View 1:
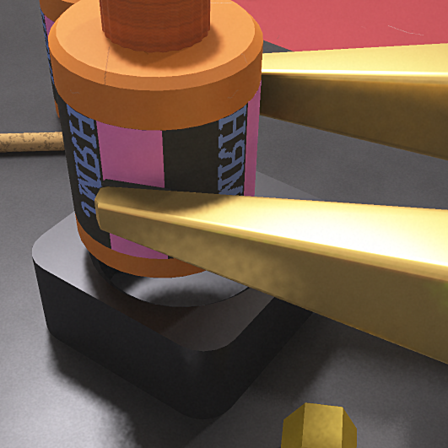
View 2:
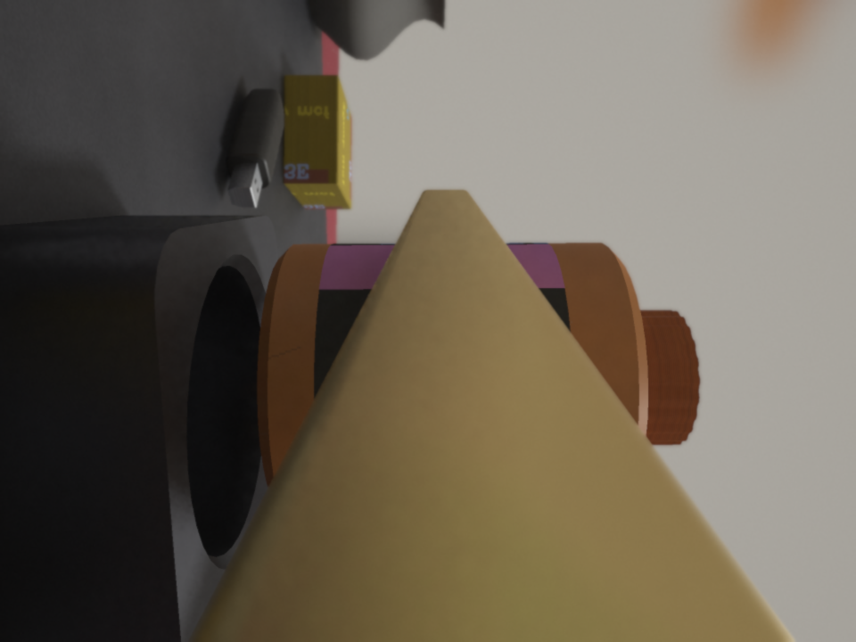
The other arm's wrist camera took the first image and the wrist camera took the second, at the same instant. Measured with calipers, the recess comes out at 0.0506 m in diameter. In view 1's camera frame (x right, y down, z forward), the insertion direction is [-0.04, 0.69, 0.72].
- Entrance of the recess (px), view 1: (183, 239)
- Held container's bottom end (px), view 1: (165, 222)
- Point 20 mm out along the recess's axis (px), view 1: (182, 184)
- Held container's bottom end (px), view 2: (288, 379)
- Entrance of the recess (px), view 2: (242, 407)
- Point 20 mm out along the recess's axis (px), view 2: (353, 407)
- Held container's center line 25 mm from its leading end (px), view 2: (425, 378)
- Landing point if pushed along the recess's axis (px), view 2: (244, 379)
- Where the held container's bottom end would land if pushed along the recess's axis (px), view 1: (166, 243)
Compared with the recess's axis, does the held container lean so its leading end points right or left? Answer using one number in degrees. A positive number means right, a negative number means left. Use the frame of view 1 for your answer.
+0.5
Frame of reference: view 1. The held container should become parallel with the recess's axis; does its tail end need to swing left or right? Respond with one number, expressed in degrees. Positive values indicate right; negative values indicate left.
+0.5
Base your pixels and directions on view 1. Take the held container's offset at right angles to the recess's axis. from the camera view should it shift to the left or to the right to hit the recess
to the right
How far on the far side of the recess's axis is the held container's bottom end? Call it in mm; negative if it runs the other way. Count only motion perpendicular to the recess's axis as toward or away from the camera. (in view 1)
-1.7
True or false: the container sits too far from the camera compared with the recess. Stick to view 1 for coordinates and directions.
False
